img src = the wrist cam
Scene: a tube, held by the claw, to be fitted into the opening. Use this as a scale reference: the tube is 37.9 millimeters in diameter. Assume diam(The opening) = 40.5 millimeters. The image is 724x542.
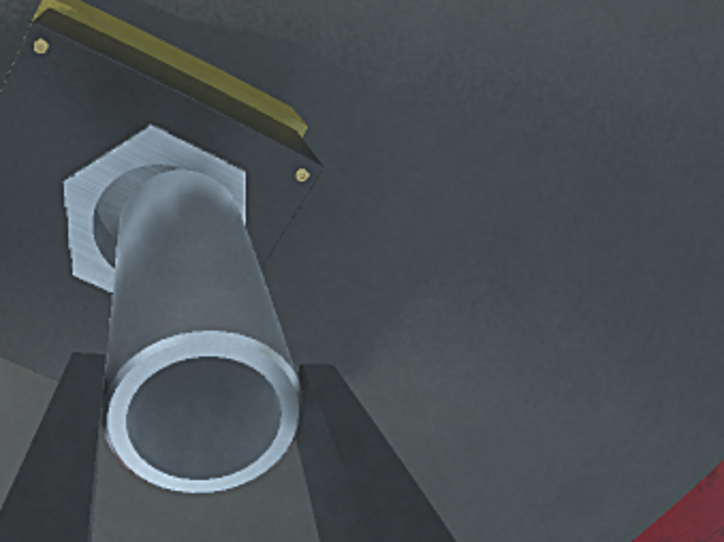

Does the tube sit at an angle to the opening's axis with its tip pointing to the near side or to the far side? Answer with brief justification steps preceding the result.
Tip at [180, 229]
50 mm back along its center line: [190, 305]
If it were straight, that would be at [192, 311]
The difference has a component of 6.5 px to the near side
At about 3.56 px/mm, that's 6.5 / 3.56 = 1.8 mm
Its rear end leans asin(1.8 / 50) = 2° that way, so its tip points to the far side
Final answer: far side

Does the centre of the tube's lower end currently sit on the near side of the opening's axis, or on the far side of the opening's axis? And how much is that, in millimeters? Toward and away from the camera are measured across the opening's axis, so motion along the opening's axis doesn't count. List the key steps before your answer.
Tip at [180, 229], opening at [156, 225]
Gap along the axis ≈ 5.3 mm
Pushed straight in, it lands at [179, 222]
Its miss has a component of 1.1 px to the near side
Scale that way ≈ 2.94 px/mm
Offset = 1.1 / 2.94 = 0.4 mm
Final answer: 0.4 mm to the near side

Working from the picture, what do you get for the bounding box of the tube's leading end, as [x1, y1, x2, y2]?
[118, 170, 241, 284]

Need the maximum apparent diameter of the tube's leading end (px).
123

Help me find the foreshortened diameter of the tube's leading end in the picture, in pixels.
114

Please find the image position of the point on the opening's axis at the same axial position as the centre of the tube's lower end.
[157, 232]
